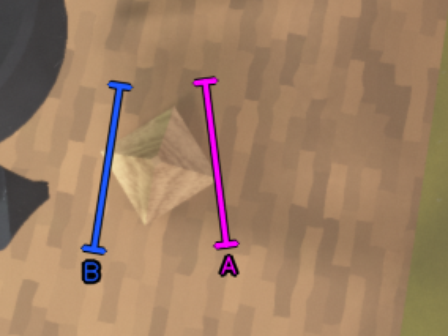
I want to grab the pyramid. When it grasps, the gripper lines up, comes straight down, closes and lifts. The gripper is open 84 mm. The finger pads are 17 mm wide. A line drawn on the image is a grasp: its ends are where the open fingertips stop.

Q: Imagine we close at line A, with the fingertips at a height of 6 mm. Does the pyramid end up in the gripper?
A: No
